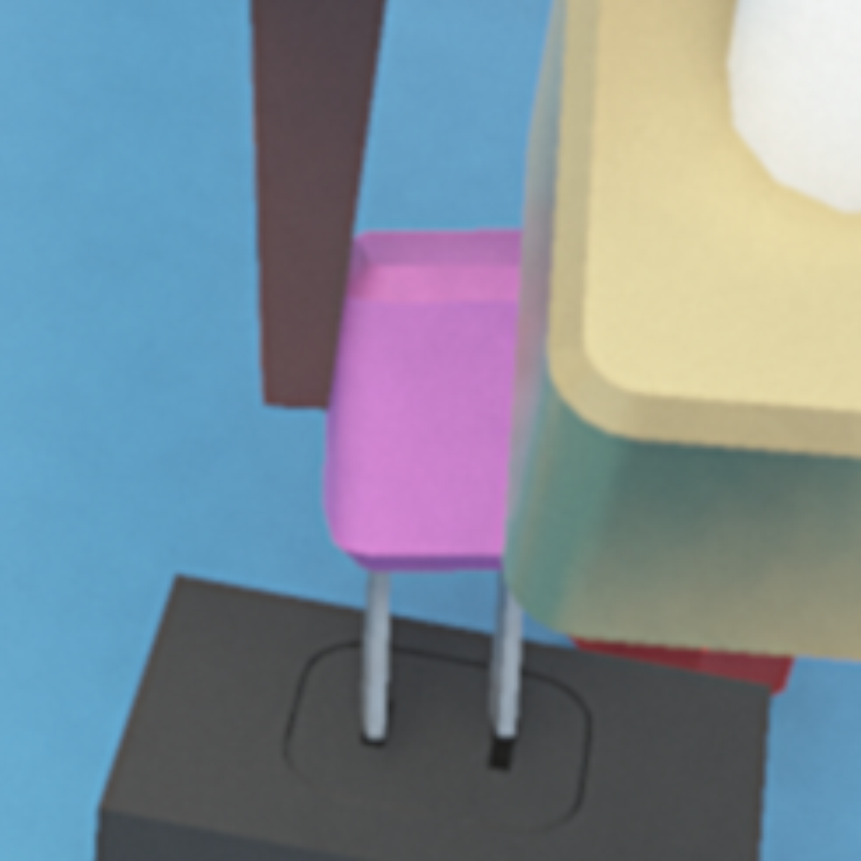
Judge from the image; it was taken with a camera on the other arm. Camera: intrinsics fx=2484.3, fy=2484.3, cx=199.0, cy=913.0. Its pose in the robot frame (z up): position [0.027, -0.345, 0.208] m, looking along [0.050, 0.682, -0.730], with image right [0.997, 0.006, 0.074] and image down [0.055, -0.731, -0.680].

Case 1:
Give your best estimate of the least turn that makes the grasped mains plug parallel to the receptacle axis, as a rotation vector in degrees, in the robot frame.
[19, 4, 0]
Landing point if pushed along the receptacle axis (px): (432, 753)
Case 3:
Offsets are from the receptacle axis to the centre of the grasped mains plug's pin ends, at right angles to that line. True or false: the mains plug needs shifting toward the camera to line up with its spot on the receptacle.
False
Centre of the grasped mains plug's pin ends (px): (437, 727)
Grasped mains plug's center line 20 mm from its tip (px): (446, 532)
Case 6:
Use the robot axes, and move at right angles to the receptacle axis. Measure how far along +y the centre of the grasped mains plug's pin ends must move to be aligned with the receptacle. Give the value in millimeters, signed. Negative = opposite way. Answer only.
2.8
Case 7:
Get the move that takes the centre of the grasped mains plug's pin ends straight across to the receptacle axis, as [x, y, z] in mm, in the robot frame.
[1.0, 2.8, 0.0]
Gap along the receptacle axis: 3.5 mm
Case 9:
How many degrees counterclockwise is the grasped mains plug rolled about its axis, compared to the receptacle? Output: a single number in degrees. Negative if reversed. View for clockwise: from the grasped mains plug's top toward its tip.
13
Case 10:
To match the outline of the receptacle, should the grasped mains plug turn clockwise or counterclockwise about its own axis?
Clockwise
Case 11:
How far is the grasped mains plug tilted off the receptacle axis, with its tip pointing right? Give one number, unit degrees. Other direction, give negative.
8
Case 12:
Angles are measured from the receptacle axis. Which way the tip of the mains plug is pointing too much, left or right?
It points too much to the right.
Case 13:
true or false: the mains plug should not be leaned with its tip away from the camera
false
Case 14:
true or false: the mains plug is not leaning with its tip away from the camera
true
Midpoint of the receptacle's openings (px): (439, 734)
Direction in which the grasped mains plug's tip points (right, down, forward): [0.00, 0.89, 0.46]
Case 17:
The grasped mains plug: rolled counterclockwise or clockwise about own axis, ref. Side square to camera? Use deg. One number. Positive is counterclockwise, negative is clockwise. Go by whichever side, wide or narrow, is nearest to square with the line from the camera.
8
